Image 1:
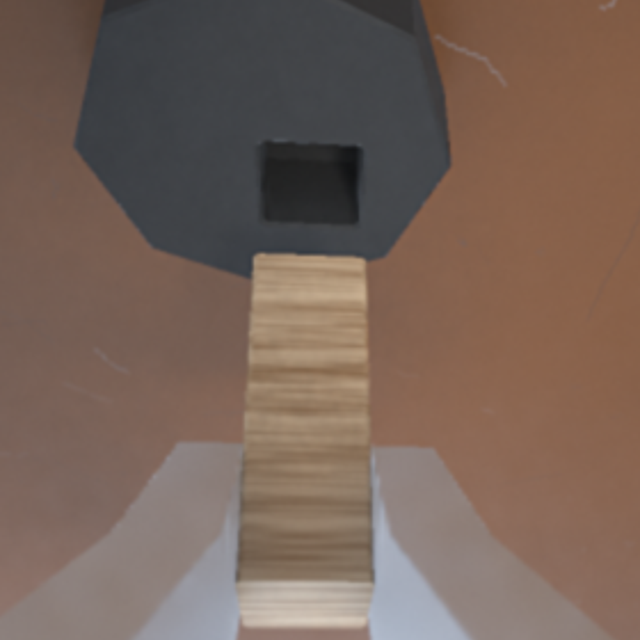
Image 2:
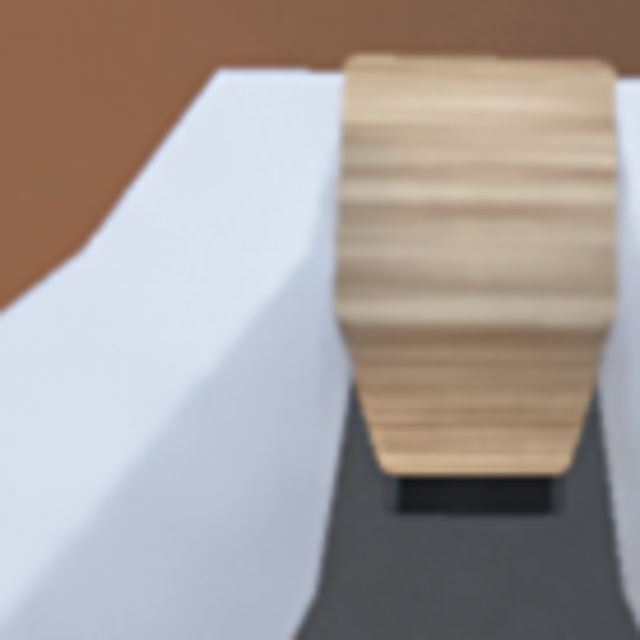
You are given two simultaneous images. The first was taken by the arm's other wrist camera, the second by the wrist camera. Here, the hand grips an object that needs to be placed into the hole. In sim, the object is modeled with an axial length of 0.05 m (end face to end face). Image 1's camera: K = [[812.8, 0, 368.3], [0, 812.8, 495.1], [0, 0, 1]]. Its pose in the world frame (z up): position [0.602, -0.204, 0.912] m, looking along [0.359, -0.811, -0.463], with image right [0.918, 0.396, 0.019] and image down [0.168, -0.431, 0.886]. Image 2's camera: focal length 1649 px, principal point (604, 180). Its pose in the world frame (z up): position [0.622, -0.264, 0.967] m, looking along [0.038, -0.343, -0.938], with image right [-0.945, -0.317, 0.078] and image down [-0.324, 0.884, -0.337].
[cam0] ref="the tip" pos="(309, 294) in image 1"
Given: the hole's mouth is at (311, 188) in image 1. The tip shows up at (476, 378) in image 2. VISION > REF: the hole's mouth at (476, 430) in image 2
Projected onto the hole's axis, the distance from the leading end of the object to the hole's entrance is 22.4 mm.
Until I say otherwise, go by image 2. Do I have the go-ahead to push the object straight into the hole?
Yes. It's lined up and straight, so push it straight in.
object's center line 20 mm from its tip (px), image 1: (307, 405)
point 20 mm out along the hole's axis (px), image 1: (309, 282)
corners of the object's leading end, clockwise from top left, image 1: (253, 253), (366, 258), (359, 330), (258, 327)
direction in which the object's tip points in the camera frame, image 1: [-0.02, -0.89, 0.46]
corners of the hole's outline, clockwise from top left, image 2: (394, 347), (560, 349), (559, 515), (388, 514)
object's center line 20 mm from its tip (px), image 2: (477, 318)
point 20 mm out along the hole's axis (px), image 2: (477, 385)
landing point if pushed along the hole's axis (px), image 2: (475, 429)
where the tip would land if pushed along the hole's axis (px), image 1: (311, 188)
